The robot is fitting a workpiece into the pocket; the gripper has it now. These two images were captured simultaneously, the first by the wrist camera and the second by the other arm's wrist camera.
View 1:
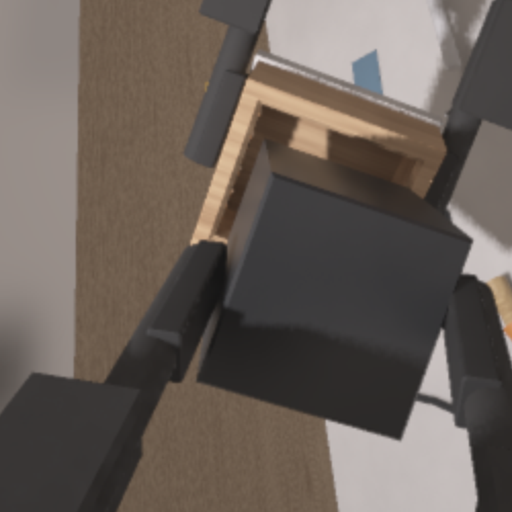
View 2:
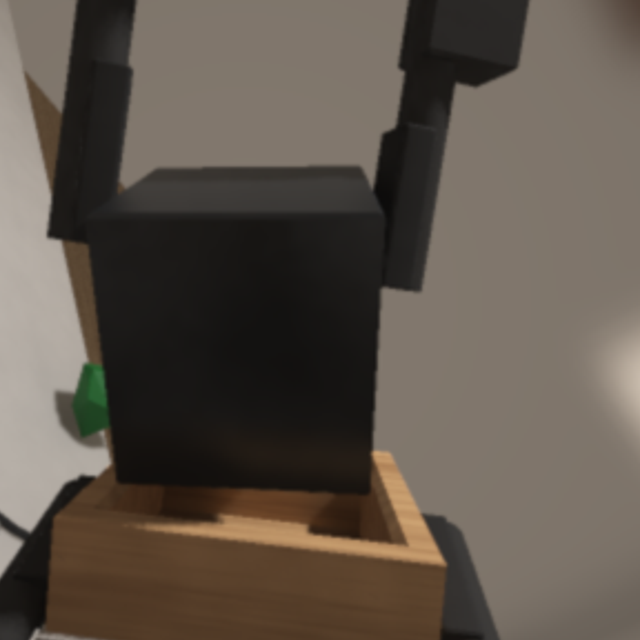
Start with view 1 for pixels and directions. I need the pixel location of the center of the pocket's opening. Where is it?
(311, 202)
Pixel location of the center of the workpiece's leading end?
(311, 235)
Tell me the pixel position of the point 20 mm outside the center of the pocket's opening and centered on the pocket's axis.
(306, 233)
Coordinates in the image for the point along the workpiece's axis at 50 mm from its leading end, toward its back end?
(332, 294)
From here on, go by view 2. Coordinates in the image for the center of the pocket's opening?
(258, 477)
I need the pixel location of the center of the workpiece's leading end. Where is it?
(252, 423)
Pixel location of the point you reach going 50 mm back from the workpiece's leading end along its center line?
(247, 230)
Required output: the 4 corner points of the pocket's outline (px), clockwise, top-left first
(167, 435), (366, 456), (396, 540), (105, 506)
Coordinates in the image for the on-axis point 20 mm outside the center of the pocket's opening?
(265, 395)
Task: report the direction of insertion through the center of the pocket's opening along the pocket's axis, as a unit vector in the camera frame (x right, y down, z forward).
[-0.08, 1.00, 0.04]
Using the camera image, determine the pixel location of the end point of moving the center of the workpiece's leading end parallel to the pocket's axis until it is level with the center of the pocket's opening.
(248, 468)
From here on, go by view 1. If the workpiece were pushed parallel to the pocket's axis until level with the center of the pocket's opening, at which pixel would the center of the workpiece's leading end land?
(313, 217)
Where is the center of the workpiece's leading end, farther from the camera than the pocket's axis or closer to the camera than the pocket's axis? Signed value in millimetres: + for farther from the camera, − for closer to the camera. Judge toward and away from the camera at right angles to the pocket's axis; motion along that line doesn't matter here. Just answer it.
+6.2
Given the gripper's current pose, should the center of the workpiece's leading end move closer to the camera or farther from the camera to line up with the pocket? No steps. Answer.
Closer
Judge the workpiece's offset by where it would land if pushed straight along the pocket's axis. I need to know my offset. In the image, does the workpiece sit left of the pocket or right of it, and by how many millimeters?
Right of it, 1.5 mm
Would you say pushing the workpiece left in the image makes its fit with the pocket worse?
No
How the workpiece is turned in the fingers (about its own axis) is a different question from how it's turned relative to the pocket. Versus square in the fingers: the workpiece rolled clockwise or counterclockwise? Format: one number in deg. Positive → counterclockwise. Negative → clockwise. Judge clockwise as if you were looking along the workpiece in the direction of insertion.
-15
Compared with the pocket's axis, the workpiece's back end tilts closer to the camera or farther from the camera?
Closer
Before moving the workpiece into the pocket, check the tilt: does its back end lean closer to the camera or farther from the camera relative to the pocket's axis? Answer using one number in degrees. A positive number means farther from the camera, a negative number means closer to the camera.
-18
